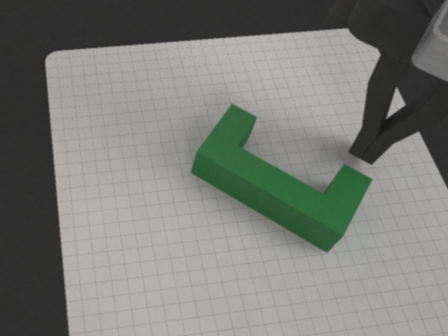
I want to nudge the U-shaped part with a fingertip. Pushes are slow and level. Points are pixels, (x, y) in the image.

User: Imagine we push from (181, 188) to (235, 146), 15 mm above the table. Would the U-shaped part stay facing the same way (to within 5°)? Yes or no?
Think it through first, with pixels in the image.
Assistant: In the image, it goes mostly right.
The center of mass is at (274, 181).
The push's line passes above the center of mass.
Pushing right, above the center of mass, turns it clockwise.
Answer: No
